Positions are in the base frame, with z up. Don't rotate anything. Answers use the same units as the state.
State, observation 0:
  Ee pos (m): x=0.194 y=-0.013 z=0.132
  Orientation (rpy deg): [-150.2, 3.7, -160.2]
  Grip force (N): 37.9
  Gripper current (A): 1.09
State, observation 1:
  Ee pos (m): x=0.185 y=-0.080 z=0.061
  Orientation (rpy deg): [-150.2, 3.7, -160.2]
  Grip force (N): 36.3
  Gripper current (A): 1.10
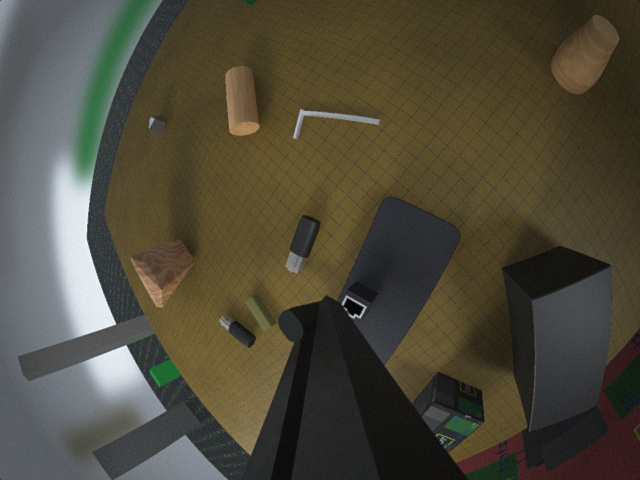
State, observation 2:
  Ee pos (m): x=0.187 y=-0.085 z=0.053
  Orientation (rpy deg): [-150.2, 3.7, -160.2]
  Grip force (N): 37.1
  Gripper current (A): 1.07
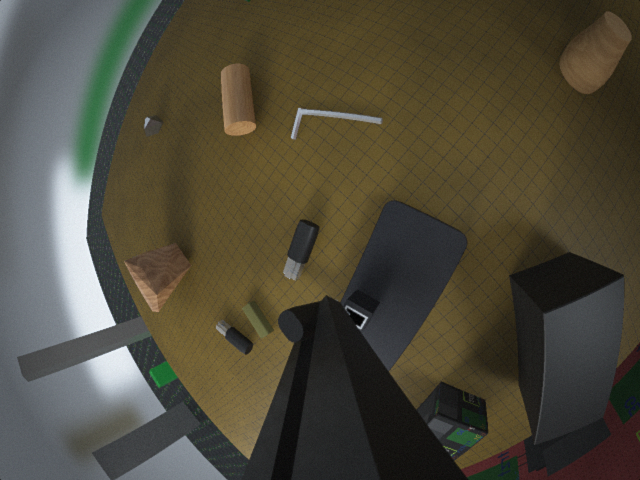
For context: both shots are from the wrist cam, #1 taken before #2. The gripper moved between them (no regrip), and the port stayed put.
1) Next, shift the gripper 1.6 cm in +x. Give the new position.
x=0.203 y=-0.085 z=0.053
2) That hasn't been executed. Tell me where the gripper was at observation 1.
x=0.185 y=-0.080 z=0.061
